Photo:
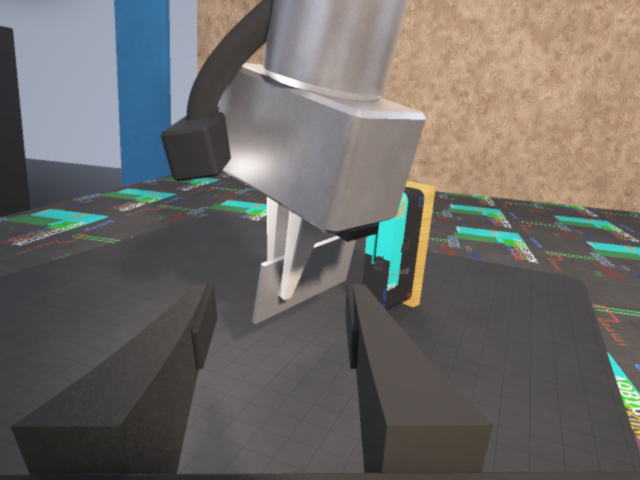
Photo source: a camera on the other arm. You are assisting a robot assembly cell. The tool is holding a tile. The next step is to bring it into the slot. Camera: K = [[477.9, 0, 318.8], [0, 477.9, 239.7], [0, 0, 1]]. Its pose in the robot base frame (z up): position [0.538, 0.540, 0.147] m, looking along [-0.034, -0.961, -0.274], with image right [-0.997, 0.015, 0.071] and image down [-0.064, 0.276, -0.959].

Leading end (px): [350, 255]
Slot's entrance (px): [375, 238]
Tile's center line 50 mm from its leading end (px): [299, 276]
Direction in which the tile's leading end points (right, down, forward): [0.64, -0.23, 0.73]
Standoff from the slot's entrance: 33 mm
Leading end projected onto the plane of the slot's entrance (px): [379, 247]
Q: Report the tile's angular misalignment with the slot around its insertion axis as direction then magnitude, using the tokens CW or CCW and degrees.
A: CW 12
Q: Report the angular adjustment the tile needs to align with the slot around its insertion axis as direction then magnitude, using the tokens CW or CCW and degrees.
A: CCW 12
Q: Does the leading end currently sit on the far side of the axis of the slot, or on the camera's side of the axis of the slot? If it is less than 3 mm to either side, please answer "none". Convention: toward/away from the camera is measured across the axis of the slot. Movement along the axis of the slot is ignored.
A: none
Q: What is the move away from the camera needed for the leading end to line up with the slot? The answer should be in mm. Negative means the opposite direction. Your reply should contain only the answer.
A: 1
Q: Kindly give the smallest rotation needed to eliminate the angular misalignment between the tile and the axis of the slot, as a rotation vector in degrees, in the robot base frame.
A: [3, -3, -4]
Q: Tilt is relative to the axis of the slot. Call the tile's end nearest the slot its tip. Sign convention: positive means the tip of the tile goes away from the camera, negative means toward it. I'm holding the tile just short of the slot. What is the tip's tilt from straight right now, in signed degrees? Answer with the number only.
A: 2
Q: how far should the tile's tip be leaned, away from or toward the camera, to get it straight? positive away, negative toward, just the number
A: -2°
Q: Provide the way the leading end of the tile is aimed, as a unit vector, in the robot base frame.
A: [-0.65, -0.76, 0.07]
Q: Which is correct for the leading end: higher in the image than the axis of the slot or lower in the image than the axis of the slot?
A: Lower
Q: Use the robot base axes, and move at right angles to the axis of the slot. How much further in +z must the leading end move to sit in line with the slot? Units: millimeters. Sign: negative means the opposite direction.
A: 6
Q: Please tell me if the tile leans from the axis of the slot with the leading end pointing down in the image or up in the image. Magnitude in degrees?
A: Up, 5°
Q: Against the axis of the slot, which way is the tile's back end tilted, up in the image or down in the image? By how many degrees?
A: Down, 5°
